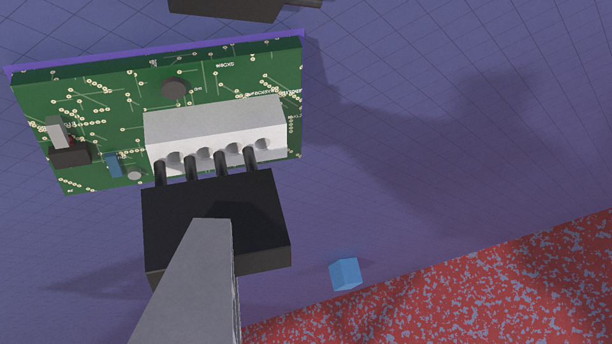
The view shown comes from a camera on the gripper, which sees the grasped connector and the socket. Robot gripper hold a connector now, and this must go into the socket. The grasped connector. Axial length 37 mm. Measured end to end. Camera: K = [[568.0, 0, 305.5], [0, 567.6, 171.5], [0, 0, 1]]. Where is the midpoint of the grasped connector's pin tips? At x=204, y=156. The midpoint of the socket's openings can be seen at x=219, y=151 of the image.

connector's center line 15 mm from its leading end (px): x=210, y=199
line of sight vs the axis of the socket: 47.2 deg
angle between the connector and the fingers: 14.1 deg
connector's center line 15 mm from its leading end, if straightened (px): x=210, y=199
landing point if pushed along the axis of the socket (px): x=203, y=153
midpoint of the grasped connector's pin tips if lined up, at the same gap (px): x=220, y=154
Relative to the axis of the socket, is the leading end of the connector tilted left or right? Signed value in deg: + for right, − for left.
0.0
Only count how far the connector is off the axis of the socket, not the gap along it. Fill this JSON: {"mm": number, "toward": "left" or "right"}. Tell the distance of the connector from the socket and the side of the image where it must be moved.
{"mm": 4.5, "toward": "right"}
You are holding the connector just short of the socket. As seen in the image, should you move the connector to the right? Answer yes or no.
Yes
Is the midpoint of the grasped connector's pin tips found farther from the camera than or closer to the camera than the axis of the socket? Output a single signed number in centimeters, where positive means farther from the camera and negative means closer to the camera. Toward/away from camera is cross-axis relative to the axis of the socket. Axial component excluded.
-0.02
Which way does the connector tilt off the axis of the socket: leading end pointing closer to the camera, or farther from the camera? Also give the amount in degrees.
farther, 1.0 deg
